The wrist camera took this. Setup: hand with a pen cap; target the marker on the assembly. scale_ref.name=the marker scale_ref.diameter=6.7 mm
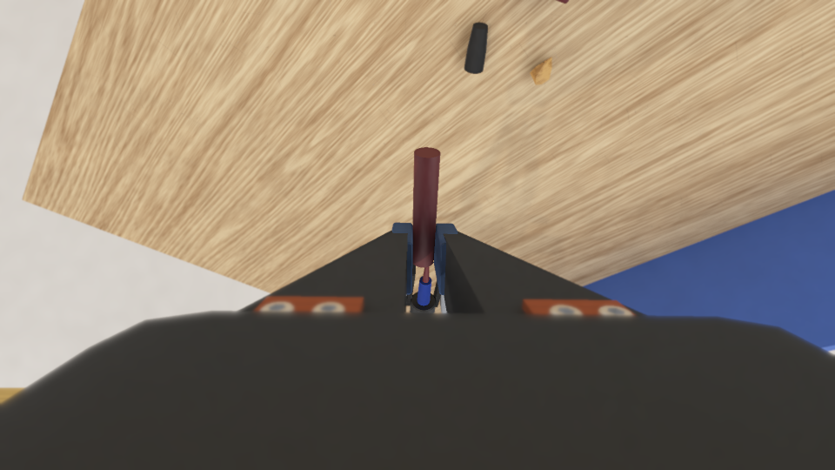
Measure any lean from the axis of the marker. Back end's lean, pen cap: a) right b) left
b
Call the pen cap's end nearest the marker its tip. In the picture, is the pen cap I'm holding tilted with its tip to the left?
No
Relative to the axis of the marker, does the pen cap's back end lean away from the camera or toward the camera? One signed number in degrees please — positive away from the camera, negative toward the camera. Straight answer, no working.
+9
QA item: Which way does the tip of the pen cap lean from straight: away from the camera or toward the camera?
The tip leans 9° toward the camera.
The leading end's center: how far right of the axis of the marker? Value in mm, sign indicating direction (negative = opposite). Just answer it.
-2
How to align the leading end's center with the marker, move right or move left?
Right
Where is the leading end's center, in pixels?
(422,261)
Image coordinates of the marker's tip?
(427,265)
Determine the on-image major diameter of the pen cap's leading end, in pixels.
22 px
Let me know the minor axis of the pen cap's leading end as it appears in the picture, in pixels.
14 px
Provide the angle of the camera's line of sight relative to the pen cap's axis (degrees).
51°
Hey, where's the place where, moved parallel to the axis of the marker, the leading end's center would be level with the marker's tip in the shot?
(422,265)
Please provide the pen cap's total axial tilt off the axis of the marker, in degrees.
9°
